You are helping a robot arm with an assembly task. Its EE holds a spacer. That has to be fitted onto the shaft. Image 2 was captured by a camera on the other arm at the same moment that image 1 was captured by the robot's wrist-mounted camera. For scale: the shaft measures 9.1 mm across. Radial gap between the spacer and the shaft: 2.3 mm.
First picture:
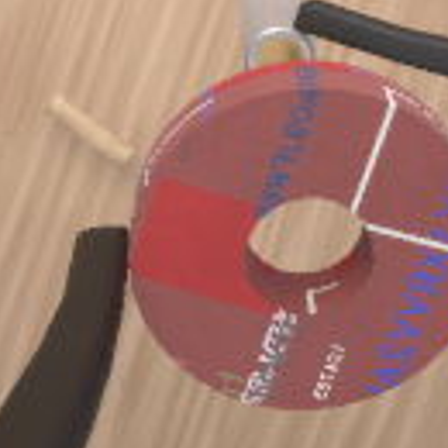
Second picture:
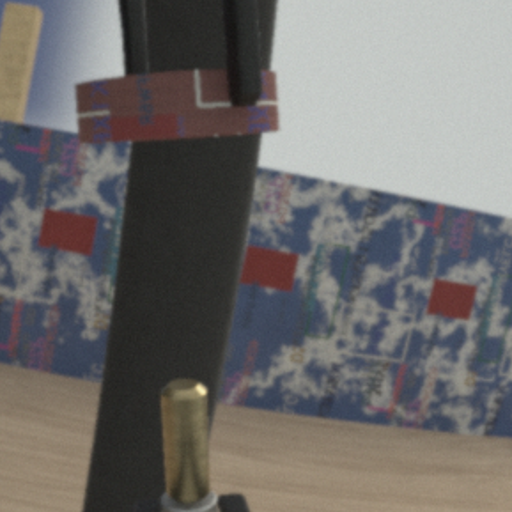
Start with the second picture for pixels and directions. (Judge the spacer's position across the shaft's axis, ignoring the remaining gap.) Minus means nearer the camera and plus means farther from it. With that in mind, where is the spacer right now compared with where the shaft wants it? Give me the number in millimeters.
+2.0 mm
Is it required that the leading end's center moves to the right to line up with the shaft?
No
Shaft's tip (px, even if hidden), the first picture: (289, 110)
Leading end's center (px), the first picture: (303, 218)
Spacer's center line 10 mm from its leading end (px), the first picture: (309, 253)
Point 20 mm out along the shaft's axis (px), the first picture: (298, 155)
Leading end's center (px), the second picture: (179, 136)
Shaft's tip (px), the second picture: (183, 384)
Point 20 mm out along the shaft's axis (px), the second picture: (178, 286)
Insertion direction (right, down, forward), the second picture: [0.06, 0.99, 0.11]
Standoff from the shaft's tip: 48.4 mm
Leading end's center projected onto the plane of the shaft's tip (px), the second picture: (192, 380)
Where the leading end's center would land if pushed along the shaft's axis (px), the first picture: (281, 94)
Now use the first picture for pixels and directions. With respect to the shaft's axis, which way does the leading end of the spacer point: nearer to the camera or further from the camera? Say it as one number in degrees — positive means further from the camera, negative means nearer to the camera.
0
